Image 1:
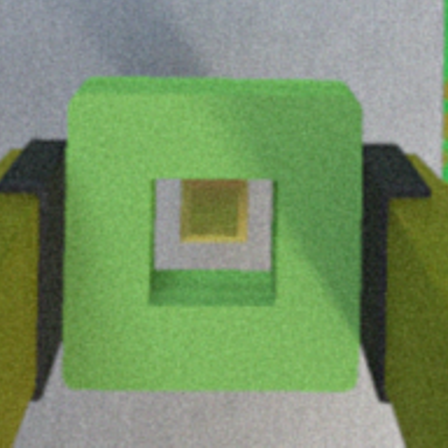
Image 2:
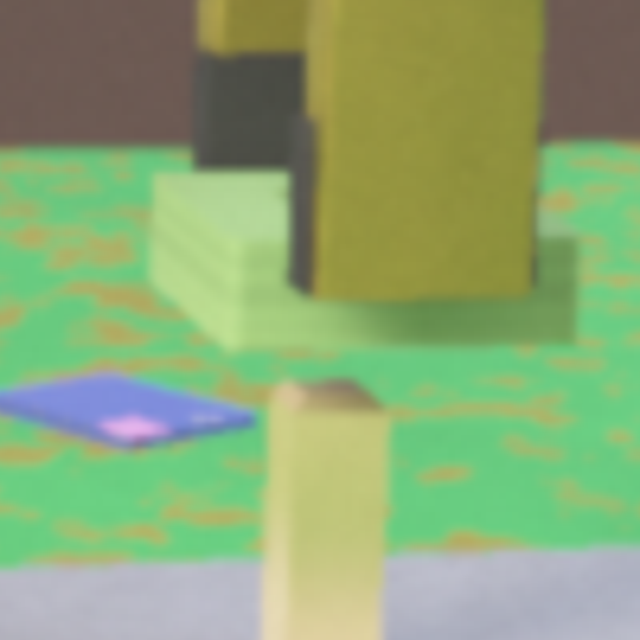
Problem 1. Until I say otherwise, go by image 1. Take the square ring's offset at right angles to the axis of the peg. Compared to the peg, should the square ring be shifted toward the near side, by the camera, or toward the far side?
Toward the far side, 3.0 mm.
